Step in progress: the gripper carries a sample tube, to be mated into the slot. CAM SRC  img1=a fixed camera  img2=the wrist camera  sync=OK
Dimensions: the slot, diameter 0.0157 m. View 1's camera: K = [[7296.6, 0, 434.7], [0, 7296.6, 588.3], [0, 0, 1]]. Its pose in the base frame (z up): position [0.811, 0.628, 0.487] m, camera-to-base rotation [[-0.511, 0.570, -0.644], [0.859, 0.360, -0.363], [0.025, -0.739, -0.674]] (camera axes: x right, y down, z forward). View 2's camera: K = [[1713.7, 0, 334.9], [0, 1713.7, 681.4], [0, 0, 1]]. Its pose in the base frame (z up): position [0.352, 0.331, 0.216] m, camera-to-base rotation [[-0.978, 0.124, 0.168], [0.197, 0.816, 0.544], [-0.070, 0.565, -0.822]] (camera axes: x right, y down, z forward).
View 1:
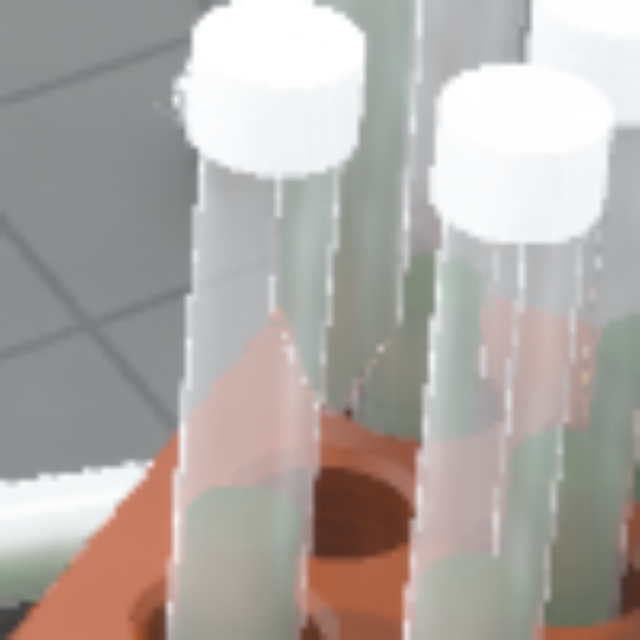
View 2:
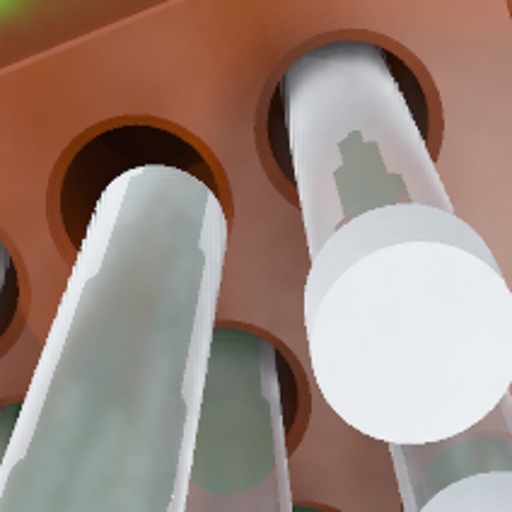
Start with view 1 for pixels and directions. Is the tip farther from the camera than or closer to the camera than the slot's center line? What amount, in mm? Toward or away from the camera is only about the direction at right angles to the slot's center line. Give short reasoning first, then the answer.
View 1: tip at (329, 405), slot at (329, 502)
View 2: tip at (169, 194), slot at (140, 210)
Let g be the gap along the axis, d the offset away from view 1's camera, and s the offset to the right in view 1
s ≈ -0.7 mm
In view 1 it looks 8.6 mm out along the axis: 0.83 g + 0.55 d = 8.6
In view 2 it looks -1.7 mm out along the axis: 0.28 g - 0.72 d + 0.64 s = -1.7
Solving: g = 7.3 mm, d = 4.6 mm
Answer: farther, 4.6 mm
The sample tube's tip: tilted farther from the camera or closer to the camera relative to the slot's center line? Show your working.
If it were straight, the sample tube would be seen about 57° from end-on
It's seen about 53° from end-on
Its rear end leans 57 - 53 = 4° closer to the camera, so its tip points farther from the camera
Answer: farther
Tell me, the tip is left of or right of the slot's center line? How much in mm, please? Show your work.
Tip at (329, 405), slot at (329, 502)
Gap along the axis ≈ 7.2 mm
Pushed straight in, it lands at (323, 472)
Its miss has a component of 7.9 px left
Scale that way ≈ 11.18 px/mm
Offset = 7.9 / 11.18 = 0.7 mm
Answer: left, 0.7 mm
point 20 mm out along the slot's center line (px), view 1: (345, 313)
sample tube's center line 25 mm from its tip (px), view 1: (343, 176)
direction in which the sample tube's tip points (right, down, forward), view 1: [-0.06, 0.78, 0.62]
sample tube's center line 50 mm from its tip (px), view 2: (110, 422)
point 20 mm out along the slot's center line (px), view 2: (134, 276)
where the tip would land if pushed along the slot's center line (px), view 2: (170, 173)
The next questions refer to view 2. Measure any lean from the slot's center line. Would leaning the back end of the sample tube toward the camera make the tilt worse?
No
